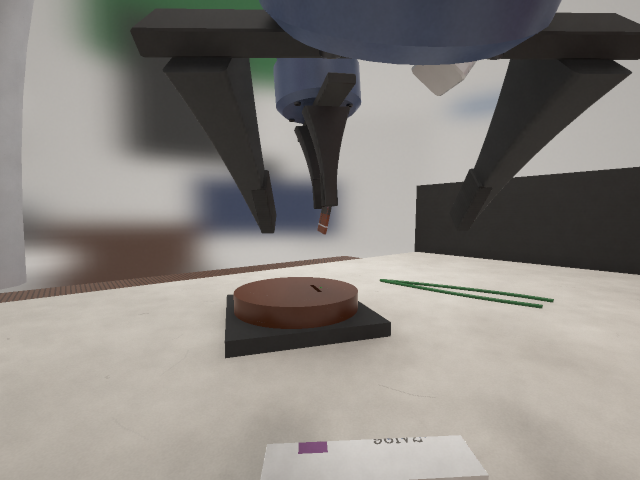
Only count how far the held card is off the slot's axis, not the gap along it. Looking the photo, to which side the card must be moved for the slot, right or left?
Left

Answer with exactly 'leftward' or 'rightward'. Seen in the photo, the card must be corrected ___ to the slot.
leftward

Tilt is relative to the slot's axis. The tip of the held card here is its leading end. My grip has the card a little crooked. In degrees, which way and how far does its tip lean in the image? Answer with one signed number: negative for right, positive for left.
11°

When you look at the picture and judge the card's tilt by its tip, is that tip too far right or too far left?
The tip is too far left.

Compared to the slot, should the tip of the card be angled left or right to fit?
Right.
